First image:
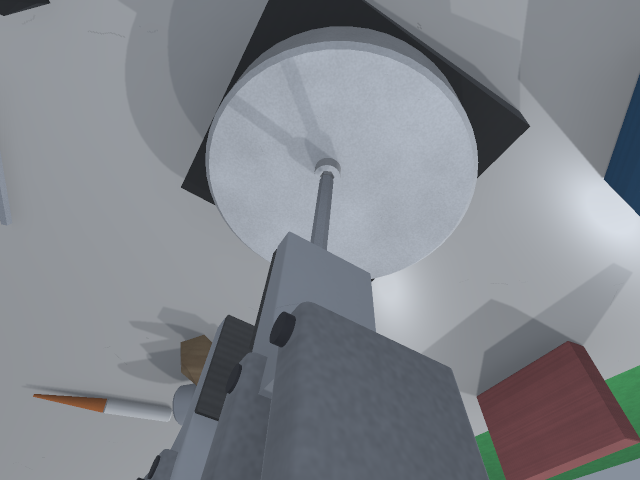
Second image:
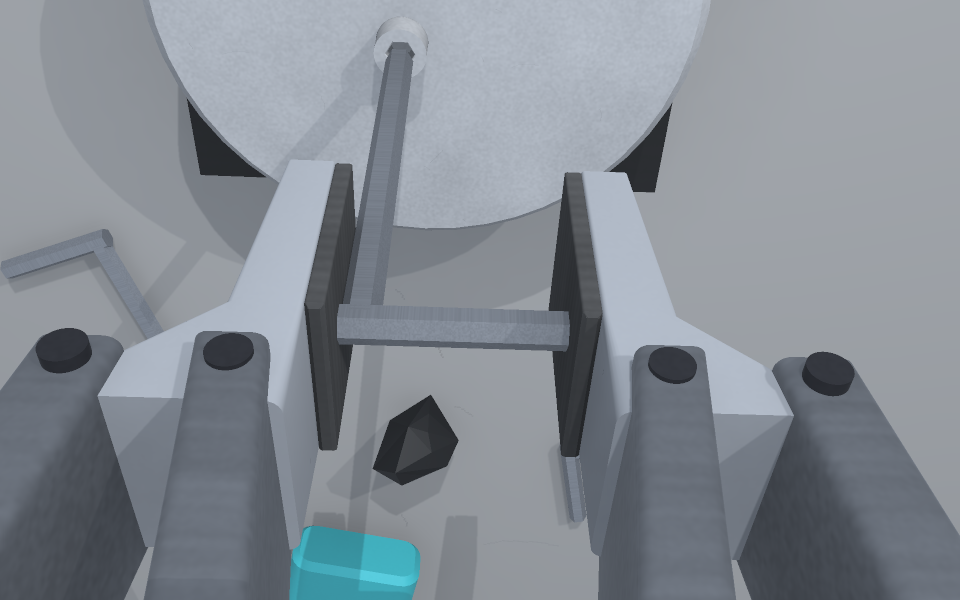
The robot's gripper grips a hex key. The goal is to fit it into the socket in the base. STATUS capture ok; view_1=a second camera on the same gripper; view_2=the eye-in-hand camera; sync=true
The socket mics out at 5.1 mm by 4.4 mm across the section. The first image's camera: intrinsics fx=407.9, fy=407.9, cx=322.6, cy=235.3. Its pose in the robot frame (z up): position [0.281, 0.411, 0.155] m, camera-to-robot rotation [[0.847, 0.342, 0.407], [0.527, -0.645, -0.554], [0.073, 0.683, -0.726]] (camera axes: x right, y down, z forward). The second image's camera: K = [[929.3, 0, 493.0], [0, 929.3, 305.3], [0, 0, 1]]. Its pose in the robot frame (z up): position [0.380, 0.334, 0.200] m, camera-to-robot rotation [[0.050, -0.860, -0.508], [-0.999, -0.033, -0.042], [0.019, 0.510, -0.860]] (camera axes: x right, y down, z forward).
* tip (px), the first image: (326, 179)
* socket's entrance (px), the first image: (327, 176)
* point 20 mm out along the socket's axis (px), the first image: (322, 208)
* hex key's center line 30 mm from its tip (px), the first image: (320, 232)
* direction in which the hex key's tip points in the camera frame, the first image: [0.07, -0.62, 0.78]
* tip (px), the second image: (399, 59)
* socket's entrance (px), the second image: (400, 54)
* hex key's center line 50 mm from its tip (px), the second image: (374, 225)
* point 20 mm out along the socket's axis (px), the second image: (392, 110)
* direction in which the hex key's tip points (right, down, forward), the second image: [-0.01, -0.65, 0.76]
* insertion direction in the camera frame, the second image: [-0.01, -0.65, 0.76]
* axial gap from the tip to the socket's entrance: 2 mm
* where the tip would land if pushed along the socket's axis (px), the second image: (400, 54)
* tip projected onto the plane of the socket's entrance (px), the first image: (327, 177)
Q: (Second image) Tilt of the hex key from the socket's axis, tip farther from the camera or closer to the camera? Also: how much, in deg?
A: 0 degrees
